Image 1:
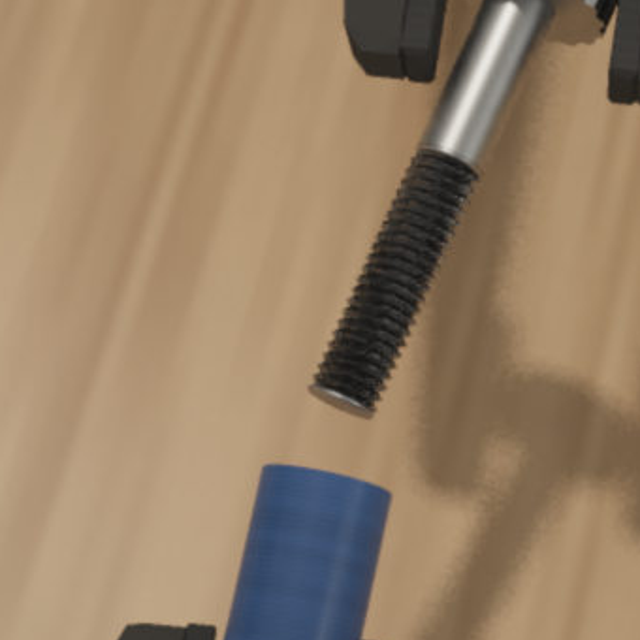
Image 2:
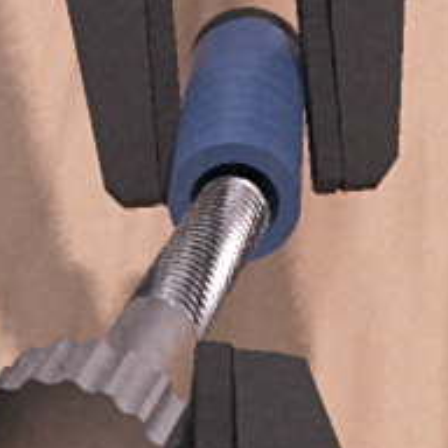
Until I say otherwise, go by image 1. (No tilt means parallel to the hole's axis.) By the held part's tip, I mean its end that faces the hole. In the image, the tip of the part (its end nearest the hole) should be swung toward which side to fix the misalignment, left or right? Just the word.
right

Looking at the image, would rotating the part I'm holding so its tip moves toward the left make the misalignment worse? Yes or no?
Yes

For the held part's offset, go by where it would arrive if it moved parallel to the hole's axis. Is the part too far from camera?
No

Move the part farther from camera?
Yes

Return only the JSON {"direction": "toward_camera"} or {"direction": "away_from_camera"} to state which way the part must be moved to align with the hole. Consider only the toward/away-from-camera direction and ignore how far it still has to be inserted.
{"direction": "away_from_camera"}

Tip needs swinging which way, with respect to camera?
Toward the camera.

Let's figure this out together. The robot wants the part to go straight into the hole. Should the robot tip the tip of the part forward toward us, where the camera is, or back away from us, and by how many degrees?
Forward toward us, 2.5 degrees.
